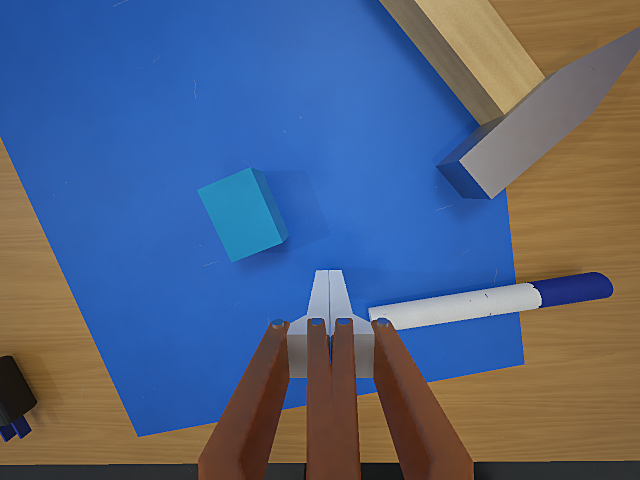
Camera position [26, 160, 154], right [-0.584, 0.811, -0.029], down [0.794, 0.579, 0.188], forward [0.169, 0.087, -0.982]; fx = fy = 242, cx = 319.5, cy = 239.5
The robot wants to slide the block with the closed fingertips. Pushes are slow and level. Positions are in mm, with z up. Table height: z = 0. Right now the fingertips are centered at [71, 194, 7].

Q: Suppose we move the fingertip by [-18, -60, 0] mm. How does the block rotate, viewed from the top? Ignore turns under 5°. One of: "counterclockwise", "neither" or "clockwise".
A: counterclockwise

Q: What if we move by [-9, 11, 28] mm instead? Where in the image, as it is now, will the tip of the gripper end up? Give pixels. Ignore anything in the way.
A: [357, 304]

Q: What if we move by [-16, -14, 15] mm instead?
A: [326, 259]
